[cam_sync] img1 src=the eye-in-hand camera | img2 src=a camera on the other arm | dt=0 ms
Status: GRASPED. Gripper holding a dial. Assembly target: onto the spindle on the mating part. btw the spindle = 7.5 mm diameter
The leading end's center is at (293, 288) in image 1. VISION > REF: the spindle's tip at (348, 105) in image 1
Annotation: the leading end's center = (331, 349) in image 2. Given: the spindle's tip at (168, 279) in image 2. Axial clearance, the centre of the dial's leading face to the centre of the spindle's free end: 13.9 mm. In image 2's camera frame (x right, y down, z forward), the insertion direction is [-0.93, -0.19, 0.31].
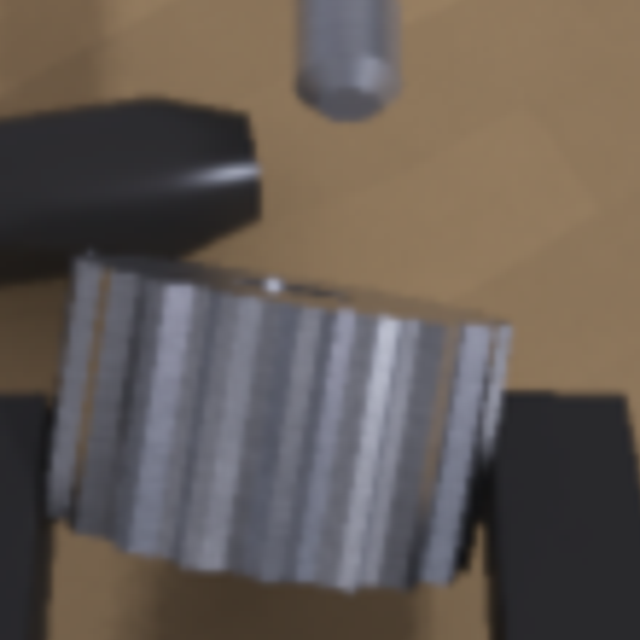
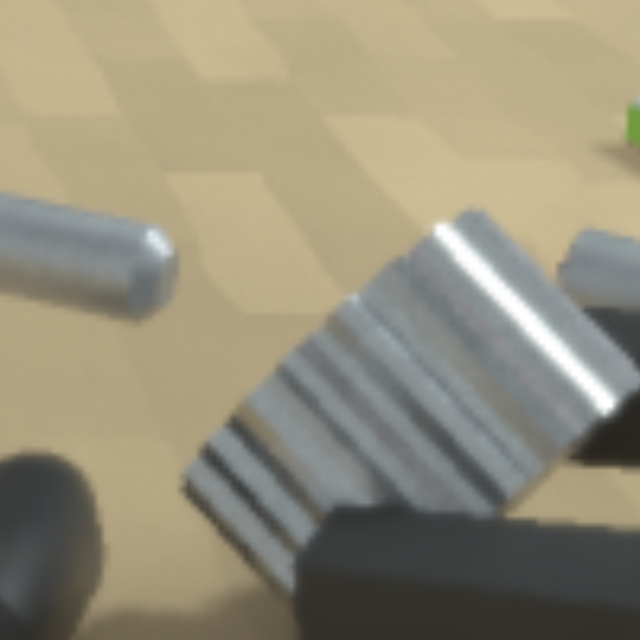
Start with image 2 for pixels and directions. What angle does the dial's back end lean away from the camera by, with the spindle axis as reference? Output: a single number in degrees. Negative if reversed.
5.5
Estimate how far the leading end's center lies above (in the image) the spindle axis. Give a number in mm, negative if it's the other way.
-2.3
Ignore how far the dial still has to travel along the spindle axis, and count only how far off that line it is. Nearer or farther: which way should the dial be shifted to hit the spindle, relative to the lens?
Farther
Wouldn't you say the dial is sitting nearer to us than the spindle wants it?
Yes
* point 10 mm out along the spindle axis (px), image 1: (350, 230)
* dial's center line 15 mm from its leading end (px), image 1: (258, 513)
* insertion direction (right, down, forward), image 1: [0.00, -0.92, 0.39]
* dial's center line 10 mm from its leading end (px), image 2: (430, 455)
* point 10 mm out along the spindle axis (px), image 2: (297, 308)
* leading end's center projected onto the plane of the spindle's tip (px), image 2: (148, 308)
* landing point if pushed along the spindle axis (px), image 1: (293, 113)
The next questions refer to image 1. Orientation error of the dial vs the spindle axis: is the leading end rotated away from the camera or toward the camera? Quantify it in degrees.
toward, 33.4 deg
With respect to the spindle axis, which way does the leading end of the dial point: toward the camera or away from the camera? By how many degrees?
toward, 33.4 deg
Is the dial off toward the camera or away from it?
away
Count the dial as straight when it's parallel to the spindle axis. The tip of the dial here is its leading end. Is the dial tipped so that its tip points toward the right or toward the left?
Its tip points toward the right.
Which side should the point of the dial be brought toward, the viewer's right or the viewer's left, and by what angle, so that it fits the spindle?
The viewer's left, 9.3°
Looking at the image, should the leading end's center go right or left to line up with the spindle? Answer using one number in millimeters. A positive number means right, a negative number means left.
3.7
